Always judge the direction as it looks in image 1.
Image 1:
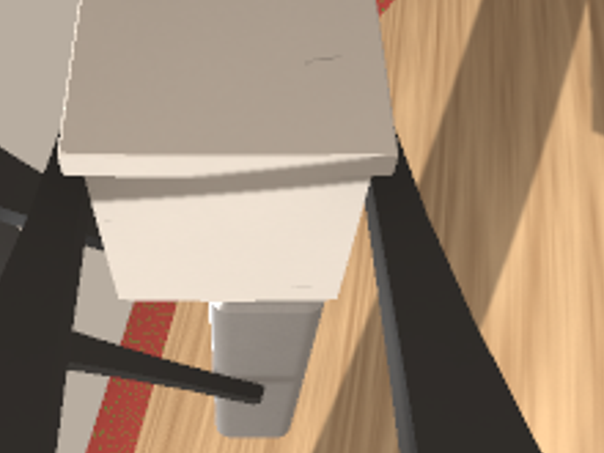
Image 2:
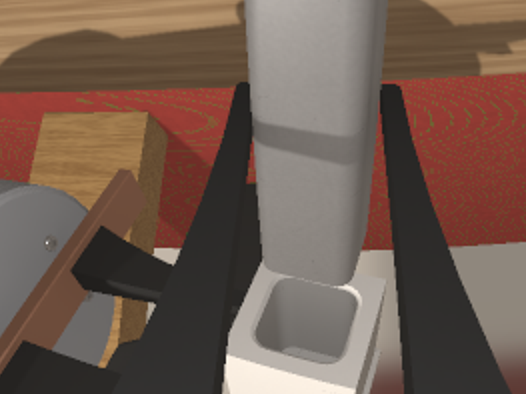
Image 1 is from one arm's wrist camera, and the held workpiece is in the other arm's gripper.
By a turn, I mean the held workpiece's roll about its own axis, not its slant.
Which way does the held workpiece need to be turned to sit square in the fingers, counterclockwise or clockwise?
Clockwise
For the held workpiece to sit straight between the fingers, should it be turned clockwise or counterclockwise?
Clockwise
